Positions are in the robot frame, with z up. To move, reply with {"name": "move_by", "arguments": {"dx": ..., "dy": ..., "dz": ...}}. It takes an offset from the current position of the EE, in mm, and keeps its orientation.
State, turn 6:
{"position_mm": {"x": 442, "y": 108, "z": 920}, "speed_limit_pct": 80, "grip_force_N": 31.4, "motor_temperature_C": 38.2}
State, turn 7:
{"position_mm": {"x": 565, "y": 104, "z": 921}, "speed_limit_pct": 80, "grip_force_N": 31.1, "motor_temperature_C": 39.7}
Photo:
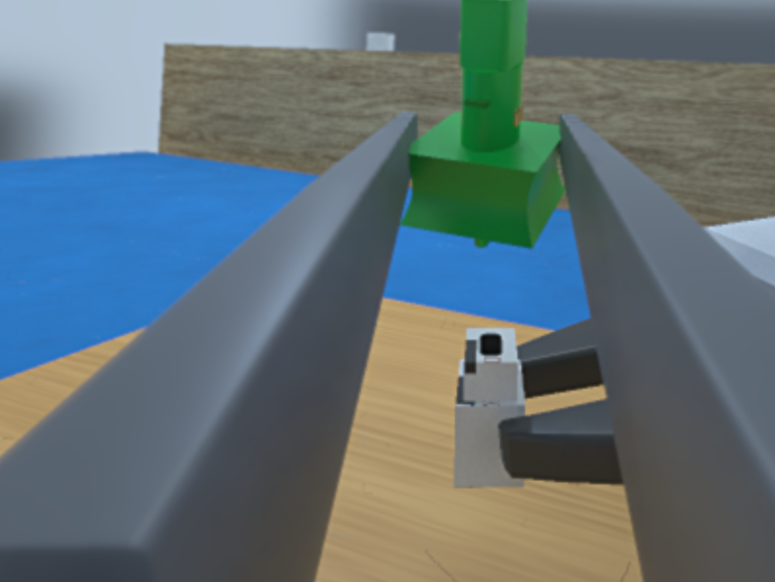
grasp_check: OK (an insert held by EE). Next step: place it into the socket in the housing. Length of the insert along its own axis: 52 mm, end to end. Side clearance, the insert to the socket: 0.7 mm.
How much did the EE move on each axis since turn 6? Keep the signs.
{"x": 123, "y": -4, "z": 1}
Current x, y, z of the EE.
{"x": 565, "y": 104, "z": 921}
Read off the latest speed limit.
80%
